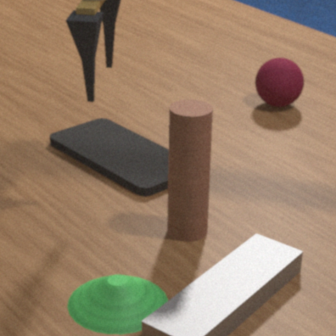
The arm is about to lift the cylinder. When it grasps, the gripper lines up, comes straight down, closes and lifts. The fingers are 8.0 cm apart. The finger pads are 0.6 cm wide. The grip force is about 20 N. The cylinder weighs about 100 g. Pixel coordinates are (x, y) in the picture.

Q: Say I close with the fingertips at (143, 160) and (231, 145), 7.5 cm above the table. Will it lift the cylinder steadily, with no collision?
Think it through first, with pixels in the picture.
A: Way in: clear.
The fingers overlap it by 4.1 cm from their tips.
Width at the pads: 3.4 cm
Once gripped, the pads press on it head-on.
Weight: about 100 g
Center of mass: (189, 171), 0.2 cm horizontally from the middle of where it's gripped
The pads can hold that.
Answer: Yes
